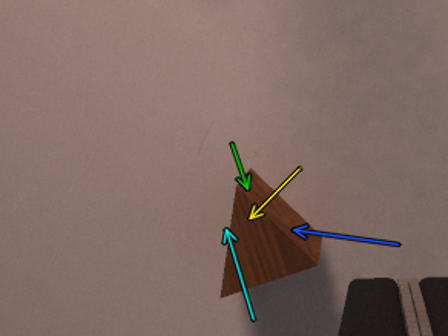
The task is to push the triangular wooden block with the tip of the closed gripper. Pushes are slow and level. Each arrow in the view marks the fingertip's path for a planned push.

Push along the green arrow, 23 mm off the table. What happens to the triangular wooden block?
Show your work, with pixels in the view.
The push goes from (231, 143) to (247, 188).
In the view, it goes mostly down.
The center of mass is at (264, 236).
The push's line passes through the center of mass.
Pushing down, through the center of mass, slides it with almost no turn.
Answer: It slides along with almost no turn.
